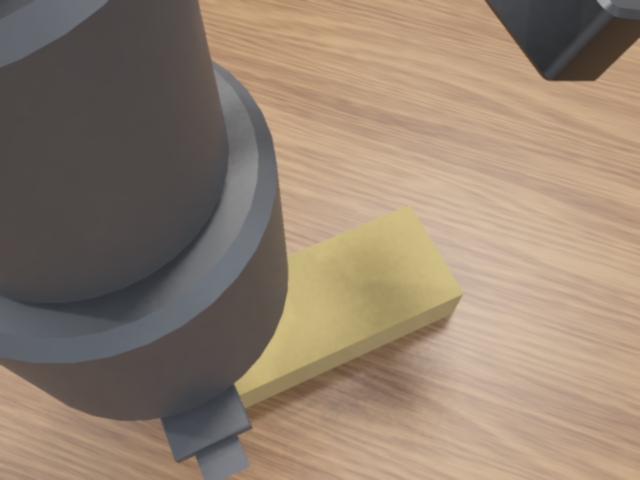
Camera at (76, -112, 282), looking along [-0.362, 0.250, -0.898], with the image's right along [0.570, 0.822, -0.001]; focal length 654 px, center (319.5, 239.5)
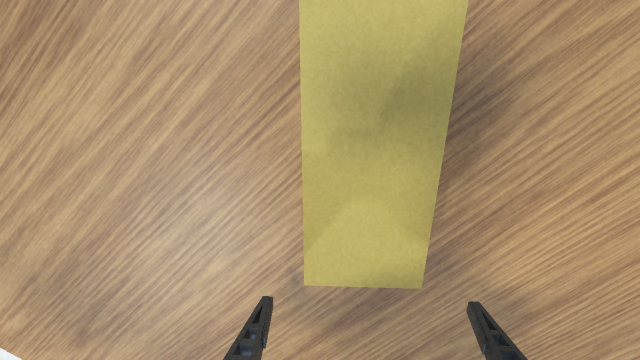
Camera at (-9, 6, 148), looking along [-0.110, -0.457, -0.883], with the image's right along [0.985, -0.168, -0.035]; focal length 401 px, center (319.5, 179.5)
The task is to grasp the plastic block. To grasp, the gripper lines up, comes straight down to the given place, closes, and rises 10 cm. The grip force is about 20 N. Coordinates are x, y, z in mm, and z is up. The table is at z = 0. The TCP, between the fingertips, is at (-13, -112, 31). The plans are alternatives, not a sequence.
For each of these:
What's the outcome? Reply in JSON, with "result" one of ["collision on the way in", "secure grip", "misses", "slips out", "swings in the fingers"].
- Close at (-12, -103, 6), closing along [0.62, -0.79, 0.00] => {"result": "slips out"}
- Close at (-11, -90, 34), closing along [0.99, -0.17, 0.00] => {"result": "misses"}
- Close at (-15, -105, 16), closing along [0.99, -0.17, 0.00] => {"result": "secure grip"}
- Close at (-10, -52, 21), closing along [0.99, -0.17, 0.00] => {"result": "secure grip"}
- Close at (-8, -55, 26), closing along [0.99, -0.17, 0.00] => {"result": "misses"}
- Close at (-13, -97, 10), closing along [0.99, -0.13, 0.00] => {"result": "secure grip"}
